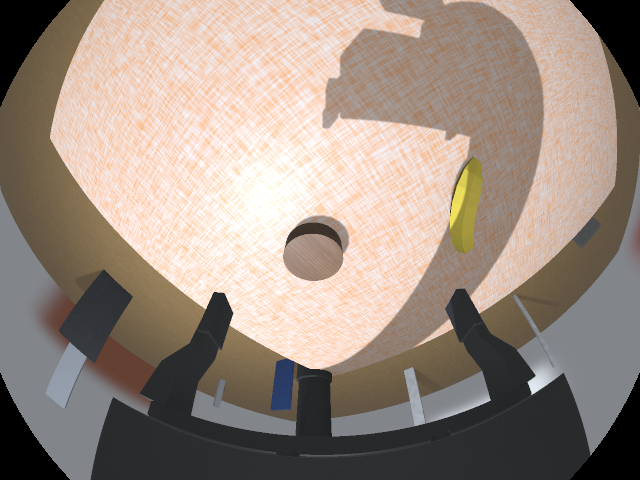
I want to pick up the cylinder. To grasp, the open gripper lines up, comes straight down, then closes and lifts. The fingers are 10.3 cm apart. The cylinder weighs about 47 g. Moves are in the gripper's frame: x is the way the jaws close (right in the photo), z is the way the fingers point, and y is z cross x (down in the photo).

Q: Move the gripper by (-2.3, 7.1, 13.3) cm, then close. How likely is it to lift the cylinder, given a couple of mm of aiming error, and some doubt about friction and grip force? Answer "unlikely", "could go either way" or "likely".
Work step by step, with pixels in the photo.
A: Open fingertips: (264, 252) and (356, 252)
Their height above the table: 1.4 cm
Way in: clear.
The fingers overlap it by 1.0 cm from their tips.
Width at the pads: 6.5 cm
Once gripped, the pads press on it head-on.
Weight: about 47 g
Center of mass: (313, 252), 0.2 cm horizontally from the middle of where it's gripped
The pads can hold that.
Answer: likely
